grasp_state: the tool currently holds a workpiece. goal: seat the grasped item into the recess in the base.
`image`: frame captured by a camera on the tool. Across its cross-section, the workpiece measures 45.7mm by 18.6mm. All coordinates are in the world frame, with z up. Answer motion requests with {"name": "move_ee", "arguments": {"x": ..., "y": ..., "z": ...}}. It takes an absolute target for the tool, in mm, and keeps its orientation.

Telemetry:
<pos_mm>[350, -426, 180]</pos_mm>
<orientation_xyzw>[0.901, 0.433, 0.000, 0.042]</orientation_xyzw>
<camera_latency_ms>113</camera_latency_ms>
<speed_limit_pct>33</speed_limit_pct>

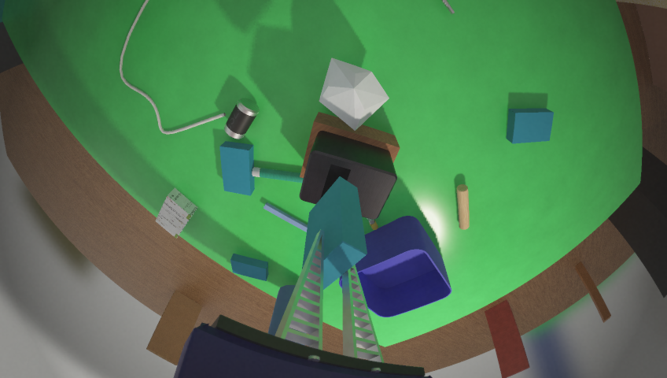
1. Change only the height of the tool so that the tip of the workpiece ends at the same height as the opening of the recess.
{"name": "move_ee", "arguments": {"x": 350, "y": -426, "z": 148}}
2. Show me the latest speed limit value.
33%
